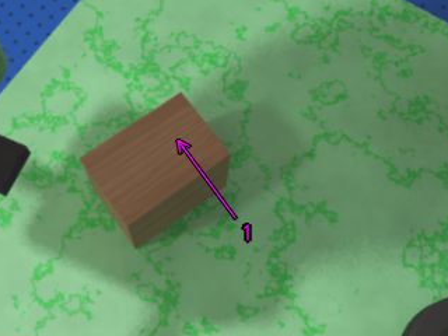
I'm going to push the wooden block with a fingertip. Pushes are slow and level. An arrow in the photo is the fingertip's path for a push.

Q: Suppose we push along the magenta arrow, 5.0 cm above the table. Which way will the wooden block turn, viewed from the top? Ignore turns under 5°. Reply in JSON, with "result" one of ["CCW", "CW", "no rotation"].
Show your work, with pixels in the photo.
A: The push goes from (235, 217) to (178, 140).
In the photo, it goes mostly up.
The center of mass is at (157, 173). Projected to the push's height, it's at (156, 162).
The push's line passes right of the center of mass.
Pushing up, right of the center of mass, turns it counterclockwise.
Answer: {"result": "CCW"}
